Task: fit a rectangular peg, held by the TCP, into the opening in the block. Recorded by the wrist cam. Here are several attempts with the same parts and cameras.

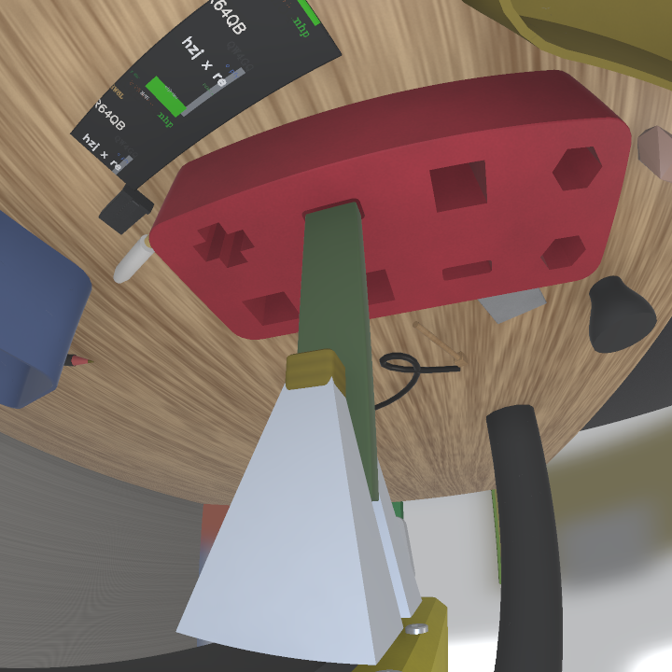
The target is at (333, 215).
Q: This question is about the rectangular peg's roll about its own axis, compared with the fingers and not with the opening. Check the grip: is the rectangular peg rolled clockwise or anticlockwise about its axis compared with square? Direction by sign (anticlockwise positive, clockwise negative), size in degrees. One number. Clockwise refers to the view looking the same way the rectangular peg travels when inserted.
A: 0
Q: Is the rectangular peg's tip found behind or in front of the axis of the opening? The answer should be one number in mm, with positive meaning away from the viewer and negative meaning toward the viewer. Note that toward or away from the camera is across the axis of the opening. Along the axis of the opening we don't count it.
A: 0.0
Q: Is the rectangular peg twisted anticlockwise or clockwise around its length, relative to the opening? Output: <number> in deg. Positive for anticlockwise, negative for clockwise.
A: 0
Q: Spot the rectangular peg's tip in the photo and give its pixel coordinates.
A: (333, 215)
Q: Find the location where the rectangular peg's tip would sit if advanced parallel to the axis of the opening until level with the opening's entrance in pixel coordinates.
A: (333, 215)

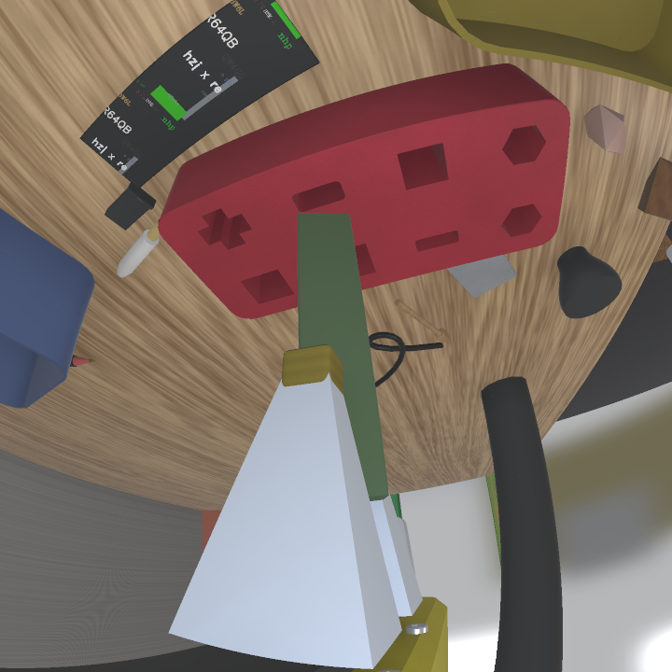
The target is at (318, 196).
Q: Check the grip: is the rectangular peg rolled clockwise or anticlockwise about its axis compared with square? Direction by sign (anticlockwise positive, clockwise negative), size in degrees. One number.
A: -23
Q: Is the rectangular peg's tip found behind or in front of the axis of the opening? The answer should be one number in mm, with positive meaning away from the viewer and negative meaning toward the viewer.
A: -6.4
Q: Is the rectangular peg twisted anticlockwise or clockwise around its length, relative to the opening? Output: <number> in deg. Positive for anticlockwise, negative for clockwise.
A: -23
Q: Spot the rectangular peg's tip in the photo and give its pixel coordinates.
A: (323, 221)
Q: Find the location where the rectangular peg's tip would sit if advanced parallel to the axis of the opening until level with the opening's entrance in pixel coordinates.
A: (319, 182)

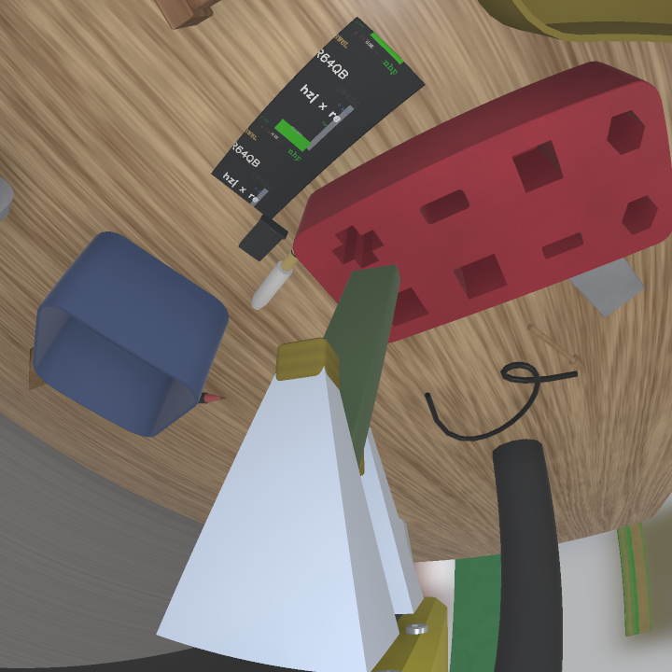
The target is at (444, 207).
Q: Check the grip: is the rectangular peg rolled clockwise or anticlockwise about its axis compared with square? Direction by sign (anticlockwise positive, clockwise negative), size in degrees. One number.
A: +3
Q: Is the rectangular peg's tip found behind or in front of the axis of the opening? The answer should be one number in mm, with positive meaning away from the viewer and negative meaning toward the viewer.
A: +9.7
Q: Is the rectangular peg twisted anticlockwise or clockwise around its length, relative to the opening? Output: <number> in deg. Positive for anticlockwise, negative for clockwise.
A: -15
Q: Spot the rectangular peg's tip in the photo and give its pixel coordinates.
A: (375, 276)
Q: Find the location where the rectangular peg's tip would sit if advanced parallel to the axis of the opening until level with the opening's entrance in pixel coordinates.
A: (377, 233)

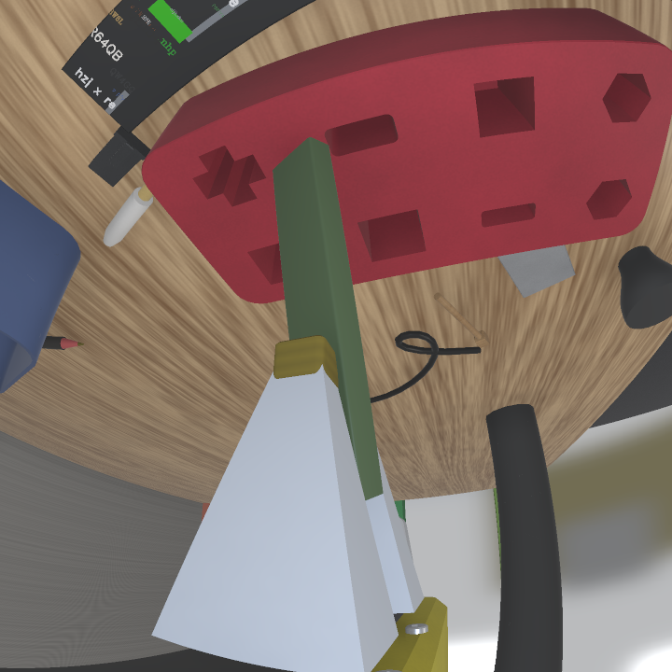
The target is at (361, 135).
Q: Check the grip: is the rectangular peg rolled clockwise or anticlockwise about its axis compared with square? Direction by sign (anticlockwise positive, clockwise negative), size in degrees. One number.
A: +31
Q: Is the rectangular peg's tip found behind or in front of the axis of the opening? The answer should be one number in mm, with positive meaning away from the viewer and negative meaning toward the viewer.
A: +4.2
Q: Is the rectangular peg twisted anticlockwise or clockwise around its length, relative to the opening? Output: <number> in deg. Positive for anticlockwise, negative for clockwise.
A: +31
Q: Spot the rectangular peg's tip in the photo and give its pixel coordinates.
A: (299, 158)
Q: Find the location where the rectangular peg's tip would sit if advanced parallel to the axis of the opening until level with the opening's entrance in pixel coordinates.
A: (300, 149)

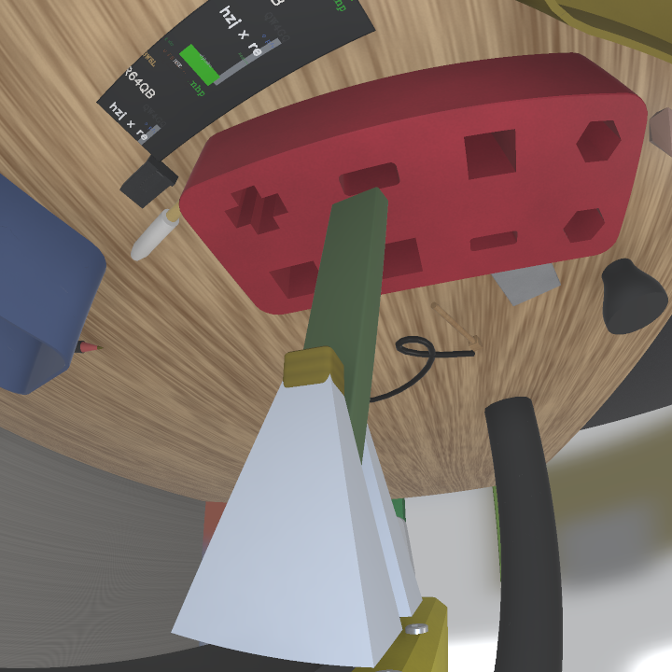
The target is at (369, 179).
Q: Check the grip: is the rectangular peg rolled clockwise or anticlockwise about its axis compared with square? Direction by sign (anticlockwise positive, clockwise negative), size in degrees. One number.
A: +17
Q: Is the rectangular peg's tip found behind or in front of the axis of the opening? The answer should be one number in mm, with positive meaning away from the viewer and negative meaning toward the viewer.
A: +0.8
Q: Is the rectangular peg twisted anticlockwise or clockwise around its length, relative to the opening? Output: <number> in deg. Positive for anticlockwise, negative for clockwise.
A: +17
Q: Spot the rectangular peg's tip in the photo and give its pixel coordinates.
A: (359, 203)
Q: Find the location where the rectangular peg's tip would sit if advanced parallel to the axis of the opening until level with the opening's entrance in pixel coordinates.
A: (357, 182)

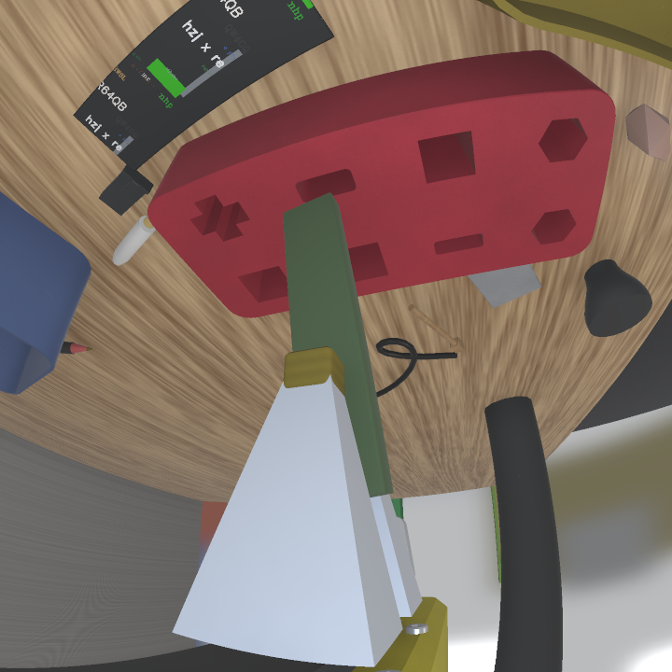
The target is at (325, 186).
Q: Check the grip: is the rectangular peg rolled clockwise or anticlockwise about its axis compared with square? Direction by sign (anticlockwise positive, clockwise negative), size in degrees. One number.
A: +6
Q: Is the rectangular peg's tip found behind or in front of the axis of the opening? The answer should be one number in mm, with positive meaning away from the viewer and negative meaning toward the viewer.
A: +1.8
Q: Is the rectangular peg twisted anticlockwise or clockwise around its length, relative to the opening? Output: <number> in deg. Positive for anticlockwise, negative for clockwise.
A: +6
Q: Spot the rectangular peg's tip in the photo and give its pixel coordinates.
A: (310, 209)
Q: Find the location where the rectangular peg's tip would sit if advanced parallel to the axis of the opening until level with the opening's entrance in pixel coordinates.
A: (312, 190)
